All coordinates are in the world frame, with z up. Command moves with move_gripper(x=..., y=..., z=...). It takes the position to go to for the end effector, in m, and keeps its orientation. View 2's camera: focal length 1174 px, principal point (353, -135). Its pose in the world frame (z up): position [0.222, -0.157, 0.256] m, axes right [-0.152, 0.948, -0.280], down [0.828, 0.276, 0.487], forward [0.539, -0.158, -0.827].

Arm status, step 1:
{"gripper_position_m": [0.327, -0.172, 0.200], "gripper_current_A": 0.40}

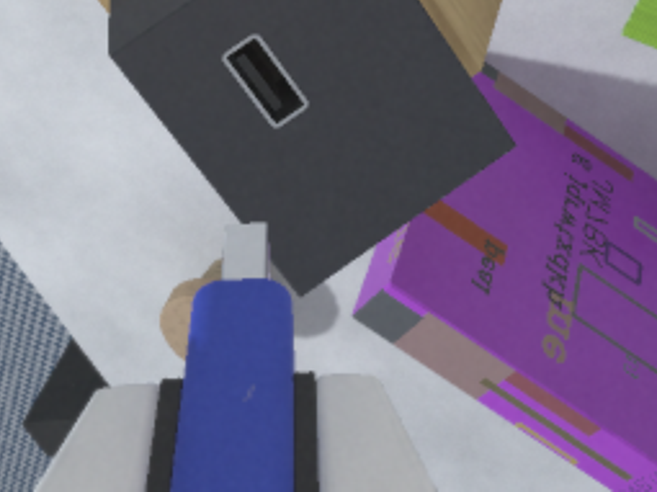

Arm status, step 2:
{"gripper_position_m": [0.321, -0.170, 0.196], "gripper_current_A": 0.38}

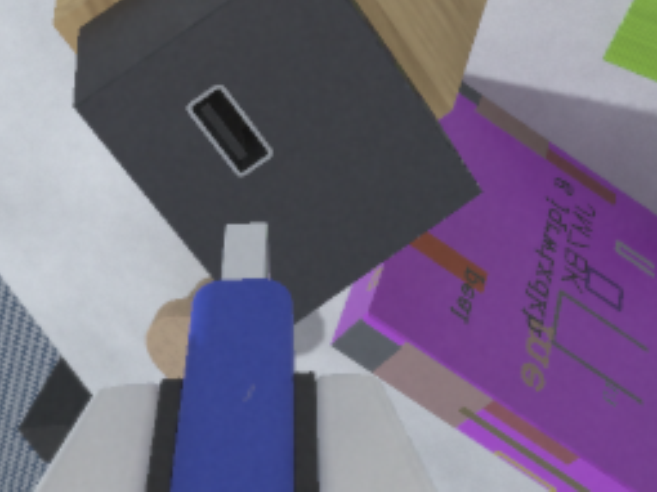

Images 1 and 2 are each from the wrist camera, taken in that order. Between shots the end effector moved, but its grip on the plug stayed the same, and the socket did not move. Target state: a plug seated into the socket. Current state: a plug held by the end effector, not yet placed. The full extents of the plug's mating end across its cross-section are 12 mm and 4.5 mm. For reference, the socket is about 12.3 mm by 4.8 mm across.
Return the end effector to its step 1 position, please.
move_gripper(x=0.327, y=-0.172, z=0.200)
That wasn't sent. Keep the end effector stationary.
move_gripper(x=0.321, y=-0.170, z=0.196)
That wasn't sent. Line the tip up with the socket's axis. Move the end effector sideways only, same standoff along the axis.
move_gripper(x=0.321, y=-0.169, z=0.195)
